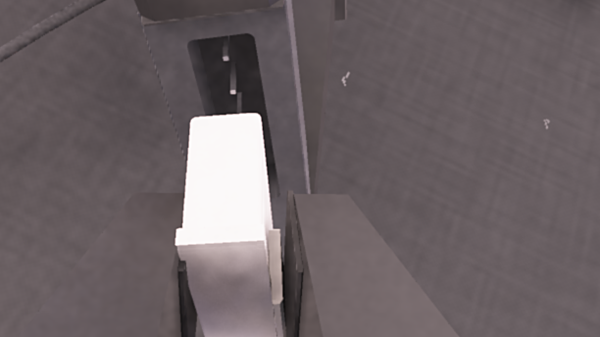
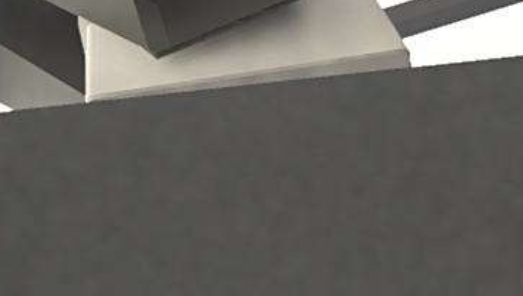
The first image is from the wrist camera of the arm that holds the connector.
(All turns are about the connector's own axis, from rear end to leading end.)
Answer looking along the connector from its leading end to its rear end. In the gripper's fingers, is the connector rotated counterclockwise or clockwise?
Clockwise

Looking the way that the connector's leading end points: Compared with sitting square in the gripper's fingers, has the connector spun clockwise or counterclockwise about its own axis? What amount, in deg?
6.3 degrees counterclockwise

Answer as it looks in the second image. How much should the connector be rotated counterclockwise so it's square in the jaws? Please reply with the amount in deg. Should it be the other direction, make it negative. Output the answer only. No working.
6.3

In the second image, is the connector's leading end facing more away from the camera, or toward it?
Toward

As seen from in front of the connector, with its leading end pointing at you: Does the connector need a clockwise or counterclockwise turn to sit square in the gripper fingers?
Counterclockwise
